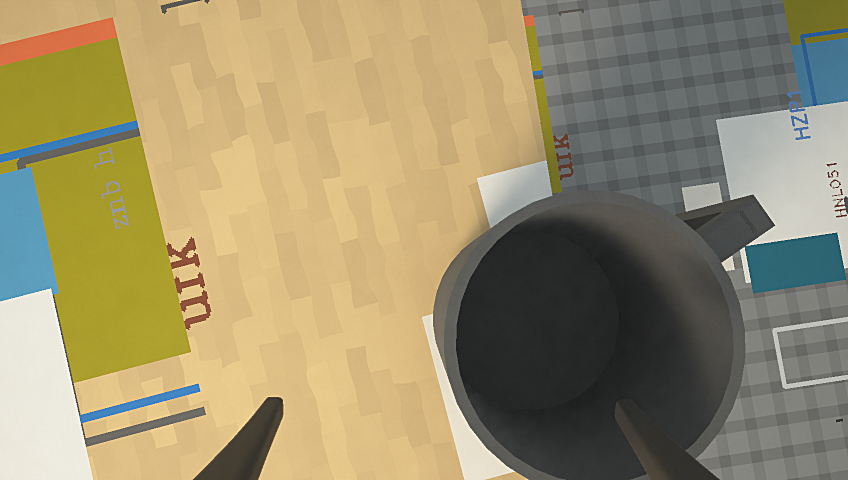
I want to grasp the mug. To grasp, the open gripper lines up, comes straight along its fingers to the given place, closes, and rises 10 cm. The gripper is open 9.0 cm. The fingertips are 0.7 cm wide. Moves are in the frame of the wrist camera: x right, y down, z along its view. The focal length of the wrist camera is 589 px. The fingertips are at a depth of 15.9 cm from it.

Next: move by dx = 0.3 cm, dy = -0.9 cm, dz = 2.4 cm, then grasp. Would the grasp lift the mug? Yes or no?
Yes
